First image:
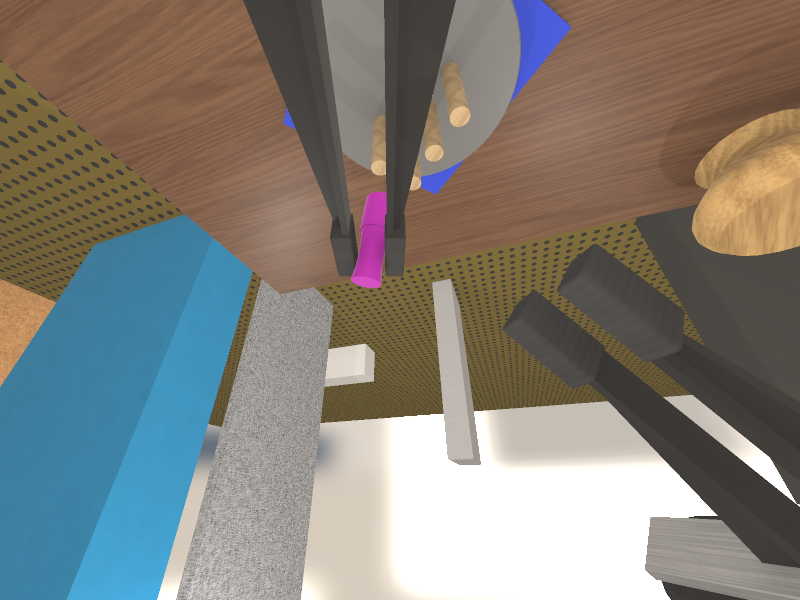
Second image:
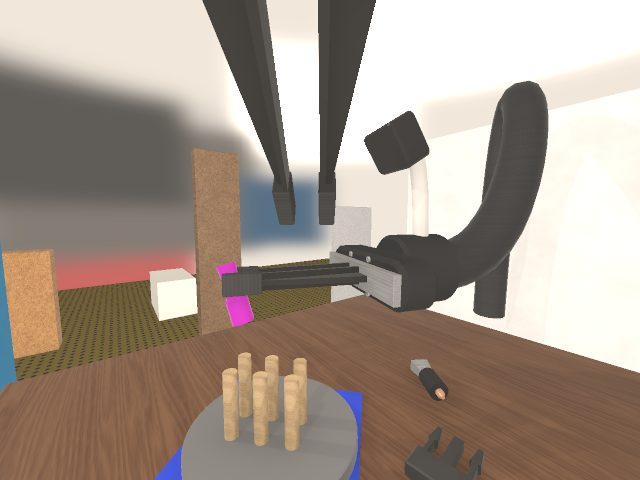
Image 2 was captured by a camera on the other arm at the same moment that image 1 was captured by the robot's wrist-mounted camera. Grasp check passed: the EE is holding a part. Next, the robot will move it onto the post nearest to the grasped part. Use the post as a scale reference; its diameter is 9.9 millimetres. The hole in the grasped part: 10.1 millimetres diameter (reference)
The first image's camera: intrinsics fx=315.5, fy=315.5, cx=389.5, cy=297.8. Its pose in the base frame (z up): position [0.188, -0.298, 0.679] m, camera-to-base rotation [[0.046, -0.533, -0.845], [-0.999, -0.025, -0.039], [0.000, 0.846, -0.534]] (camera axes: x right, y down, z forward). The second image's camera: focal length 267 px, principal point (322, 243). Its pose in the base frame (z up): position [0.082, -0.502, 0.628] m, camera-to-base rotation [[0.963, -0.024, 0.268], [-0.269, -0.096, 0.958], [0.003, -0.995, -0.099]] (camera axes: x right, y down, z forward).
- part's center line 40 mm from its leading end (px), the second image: (227, 271)
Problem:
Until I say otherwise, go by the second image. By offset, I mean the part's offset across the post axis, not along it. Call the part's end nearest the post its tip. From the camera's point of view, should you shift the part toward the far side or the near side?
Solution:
The far side
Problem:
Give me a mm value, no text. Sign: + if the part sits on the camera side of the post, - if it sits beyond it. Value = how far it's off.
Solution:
1.6
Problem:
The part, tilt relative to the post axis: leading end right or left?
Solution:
right
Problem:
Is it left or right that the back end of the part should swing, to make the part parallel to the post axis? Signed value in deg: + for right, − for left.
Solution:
+15
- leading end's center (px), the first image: (382, 201)
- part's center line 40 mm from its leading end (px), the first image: (368, 271)
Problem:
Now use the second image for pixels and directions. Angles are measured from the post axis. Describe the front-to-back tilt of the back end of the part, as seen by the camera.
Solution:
Leaning away from the camera
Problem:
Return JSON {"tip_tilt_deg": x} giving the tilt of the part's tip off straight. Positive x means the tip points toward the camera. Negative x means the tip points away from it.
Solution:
{"tip_tilt_deg": 9}
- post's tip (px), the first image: (379, 168)
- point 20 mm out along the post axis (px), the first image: (379, 191)
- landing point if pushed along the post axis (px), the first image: (382, 168)
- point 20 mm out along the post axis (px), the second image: (243, 330)
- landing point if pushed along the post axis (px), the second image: (244, 356)
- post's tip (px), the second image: (244, 355)
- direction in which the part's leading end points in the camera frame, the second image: [0.29, 0.96, 0.02]
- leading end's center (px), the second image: (243, 321)
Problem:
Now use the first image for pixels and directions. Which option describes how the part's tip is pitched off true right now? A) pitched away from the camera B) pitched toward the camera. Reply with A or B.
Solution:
B
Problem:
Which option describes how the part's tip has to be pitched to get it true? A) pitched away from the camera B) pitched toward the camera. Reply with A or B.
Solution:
A
